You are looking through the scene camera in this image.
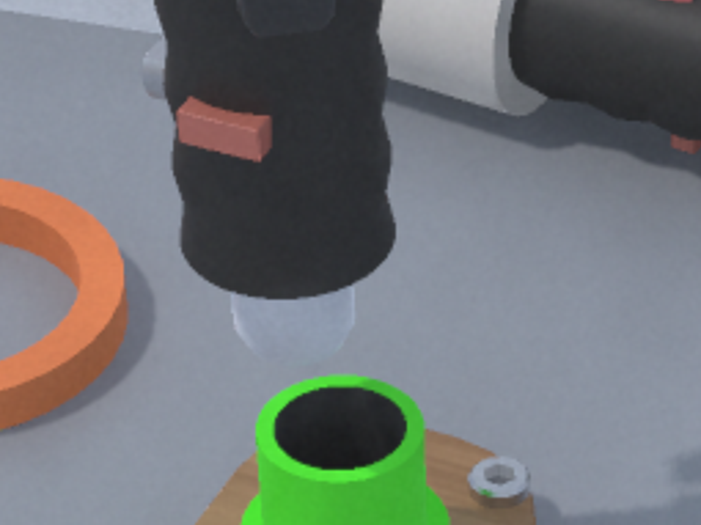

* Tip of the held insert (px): (296, 336)
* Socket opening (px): (340, 427)
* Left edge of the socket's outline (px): (272, 430)
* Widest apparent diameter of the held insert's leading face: 97 px
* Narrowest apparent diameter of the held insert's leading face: 60 px
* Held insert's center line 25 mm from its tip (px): (276, 80)
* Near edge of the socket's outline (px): (342, 470)
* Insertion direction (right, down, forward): [-0.02, 0.70, 0.71]
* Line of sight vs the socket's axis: 51°
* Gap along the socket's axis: 10.5 mm
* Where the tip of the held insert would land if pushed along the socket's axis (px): (302, 434)
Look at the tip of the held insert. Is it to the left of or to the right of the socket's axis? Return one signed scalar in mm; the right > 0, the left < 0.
-3.2
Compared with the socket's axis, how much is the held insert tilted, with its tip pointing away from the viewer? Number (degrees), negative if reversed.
0
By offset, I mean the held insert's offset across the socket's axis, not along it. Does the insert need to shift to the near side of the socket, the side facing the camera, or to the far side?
far
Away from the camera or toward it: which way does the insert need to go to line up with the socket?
away
